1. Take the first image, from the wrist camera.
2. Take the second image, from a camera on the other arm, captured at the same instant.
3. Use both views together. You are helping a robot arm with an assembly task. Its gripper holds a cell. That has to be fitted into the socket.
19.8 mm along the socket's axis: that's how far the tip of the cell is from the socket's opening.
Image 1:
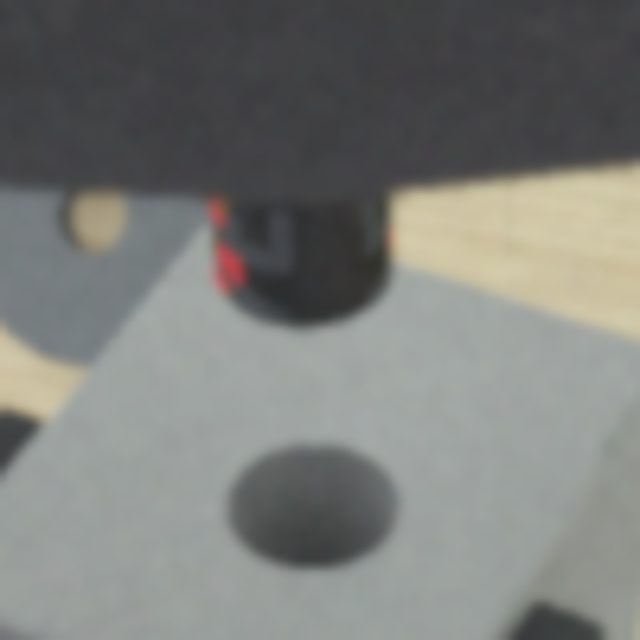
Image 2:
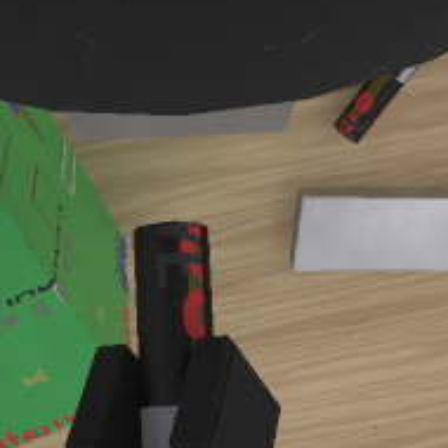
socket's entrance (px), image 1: (313, 505)
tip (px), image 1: (304, 272)
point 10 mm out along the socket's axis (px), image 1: (309, 393)
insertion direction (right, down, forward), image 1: [0.00, 0.63, 0.78]
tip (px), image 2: (170, 227)
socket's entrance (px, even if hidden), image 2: (164, 89)
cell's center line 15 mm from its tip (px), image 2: (175, 335)
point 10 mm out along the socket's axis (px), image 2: (167, 158)
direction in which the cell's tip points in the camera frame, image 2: [-0.05, -0.99, 0.10]
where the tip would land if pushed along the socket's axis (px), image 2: (164, 89)
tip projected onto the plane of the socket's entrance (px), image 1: (312, 505)

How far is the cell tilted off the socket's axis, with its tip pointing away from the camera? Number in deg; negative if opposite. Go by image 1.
0
